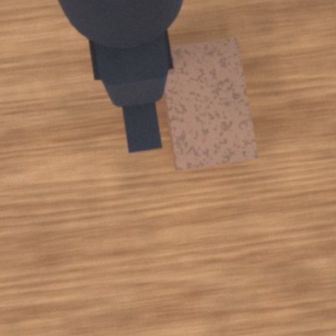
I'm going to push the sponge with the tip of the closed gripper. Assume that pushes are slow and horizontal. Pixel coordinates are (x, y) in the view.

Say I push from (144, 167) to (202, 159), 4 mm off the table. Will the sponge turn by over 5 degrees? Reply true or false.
true
